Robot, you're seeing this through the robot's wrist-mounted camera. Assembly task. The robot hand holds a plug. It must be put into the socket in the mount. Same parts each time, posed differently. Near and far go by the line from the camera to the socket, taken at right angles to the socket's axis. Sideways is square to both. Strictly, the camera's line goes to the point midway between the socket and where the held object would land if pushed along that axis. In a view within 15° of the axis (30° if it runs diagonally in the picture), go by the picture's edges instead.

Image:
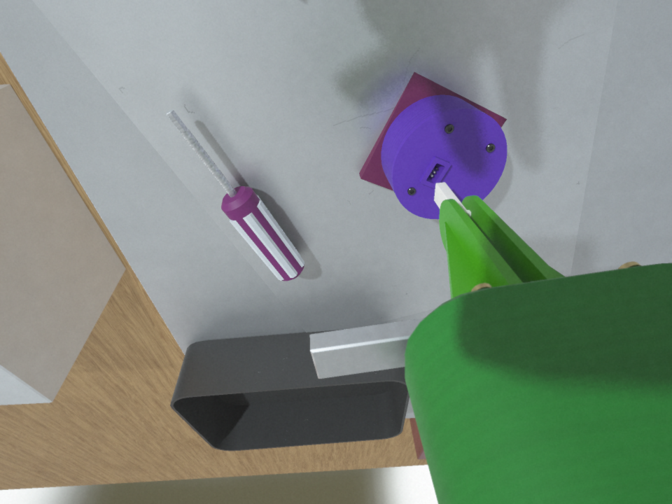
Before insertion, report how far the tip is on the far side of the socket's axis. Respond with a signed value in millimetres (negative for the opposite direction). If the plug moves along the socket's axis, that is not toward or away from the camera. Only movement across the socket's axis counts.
2.5
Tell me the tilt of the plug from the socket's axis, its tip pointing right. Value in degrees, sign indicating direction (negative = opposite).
0.7
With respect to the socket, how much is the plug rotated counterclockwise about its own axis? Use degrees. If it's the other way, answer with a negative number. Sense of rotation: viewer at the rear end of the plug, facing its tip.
28.2
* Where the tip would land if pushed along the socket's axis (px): [432, 181]
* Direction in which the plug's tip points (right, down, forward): [-0.07, -0.59, 0.80]
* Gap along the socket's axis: 10.2 mm

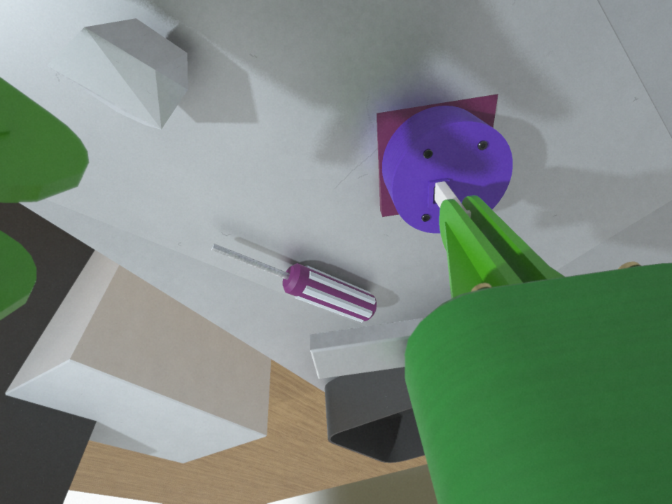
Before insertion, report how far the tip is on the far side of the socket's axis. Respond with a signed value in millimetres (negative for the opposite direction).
-2.1
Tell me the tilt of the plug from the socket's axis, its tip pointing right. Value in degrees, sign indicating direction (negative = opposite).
0.5
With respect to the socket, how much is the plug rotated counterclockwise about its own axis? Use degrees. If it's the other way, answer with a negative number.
0.0
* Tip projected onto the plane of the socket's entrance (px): [439, 189]
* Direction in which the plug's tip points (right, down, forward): [-0.07, -0.61, 0.79]
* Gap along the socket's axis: 0.8 mm

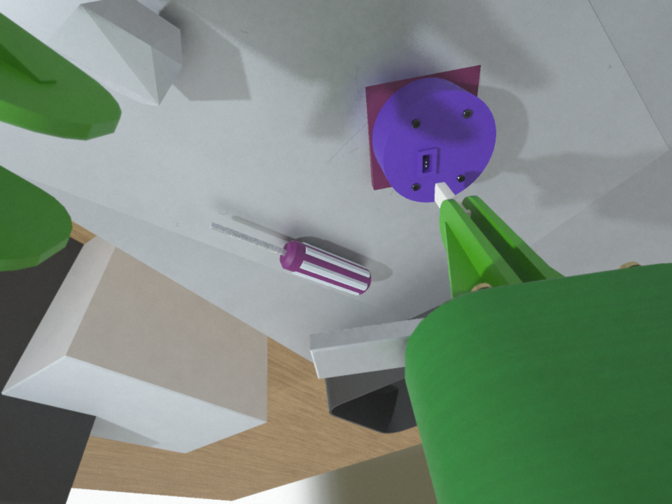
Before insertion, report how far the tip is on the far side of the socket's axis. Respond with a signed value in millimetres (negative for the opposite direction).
5.1
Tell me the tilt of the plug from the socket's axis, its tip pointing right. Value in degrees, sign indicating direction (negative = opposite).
0.6
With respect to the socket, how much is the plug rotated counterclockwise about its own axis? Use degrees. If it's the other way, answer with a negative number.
-1.1
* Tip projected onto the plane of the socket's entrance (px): [427, 174]
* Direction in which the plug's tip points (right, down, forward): [-0.07, -0.59, 0.80]
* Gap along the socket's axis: 17.4 mm

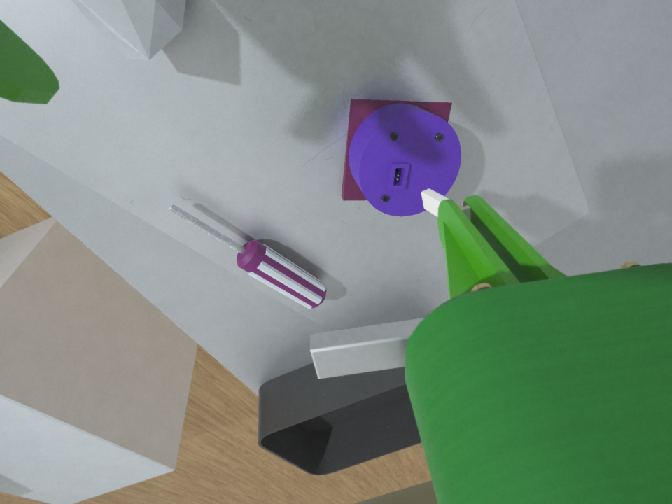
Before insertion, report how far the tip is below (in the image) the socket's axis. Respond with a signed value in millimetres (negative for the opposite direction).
1.6
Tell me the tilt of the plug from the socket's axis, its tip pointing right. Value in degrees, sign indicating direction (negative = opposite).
-7.4
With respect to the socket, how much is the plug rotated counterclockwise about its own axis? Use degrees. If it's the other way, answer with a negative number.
20.1
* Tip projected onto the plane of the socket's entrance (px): [407, 179]
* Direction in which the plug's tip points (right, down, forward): [-0.29, -0.44, 0.85]
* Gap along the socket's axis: 26.0 mm

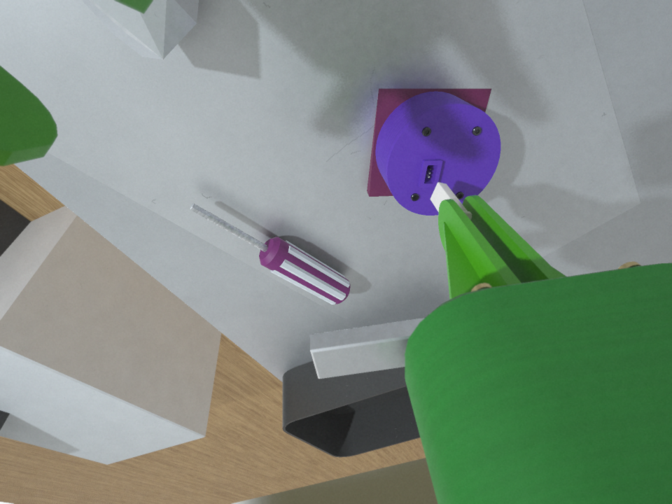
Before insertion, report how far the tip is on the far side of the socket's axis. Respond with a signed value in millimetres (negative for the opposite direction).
2.3
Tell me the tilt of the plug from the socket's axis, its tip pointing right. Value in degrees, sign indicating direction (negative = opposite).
1.9
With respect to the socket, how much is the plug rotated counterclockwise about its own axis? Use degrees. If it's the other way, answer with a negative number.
-12.9
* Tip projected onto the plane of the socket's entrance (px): [429, 180]
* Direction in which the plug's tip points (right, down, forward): [-0.07, -0.59, 0.80]
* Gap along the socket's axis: 11.9 mm

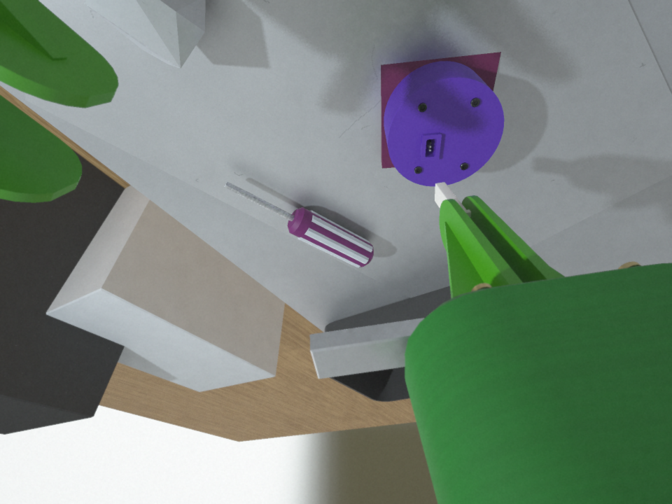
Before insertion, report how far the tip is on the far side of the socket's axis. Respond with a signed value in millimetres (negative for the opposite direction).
7.6
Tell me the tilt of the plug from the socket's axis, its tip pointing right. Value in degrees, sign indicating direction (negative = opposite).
-8.3
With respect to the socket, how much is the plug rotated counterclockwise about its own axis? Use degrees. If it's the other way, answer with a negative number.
1.4
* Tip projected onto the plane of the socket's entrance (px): [429, 163]
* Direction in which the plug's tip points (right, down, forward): [-0.07, -0.59, 0.80]
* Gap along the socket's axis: 26.6 mm

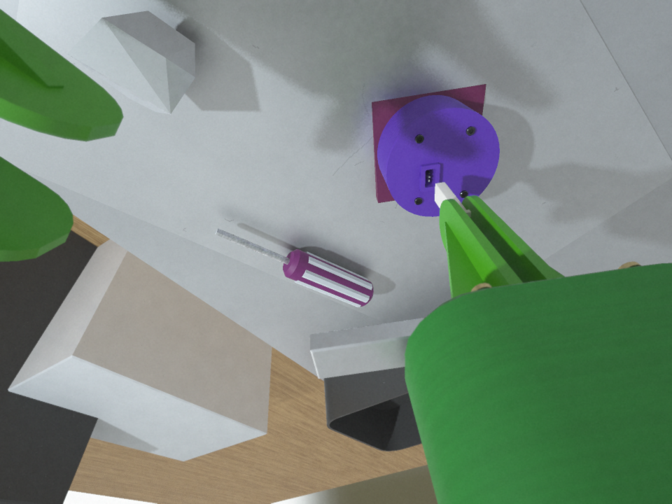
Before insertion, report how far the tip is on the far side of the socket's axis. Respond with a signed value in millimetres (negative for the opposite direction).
0.0
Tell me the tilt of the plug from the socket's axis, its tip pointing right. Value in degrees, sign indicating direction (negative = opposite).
0.0
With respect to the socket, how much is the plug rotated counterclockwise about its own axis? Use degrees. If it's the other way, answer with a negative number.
0.0
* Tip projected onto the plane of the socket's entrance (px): [430, 178]
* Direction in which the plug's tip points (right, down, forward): [-0.07, -0.59, 0.80]
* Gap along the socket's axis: 14.5 mm

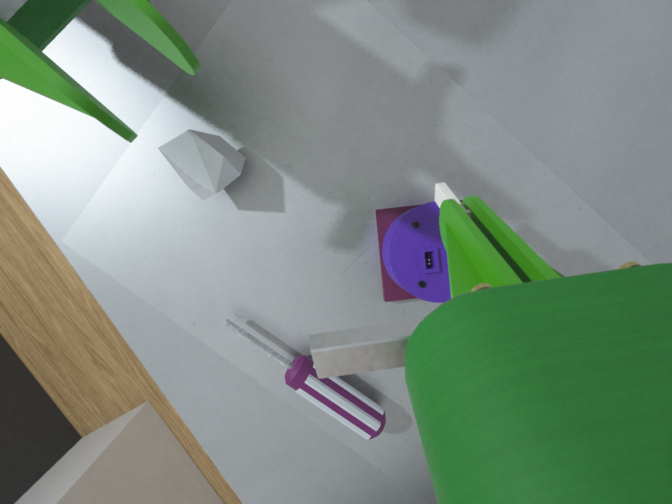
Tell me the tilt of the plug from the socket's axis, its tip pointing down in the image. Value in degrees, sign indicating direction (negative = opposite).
-34.8
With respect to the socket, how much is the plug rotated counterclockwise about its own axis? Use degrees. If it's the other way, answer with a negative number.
2.8
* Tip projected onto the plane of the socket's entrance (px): [423, 198]
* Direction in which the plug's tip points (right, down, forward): [-0.07, -0.59, 0.80]
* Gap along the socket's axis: 26.3 mm
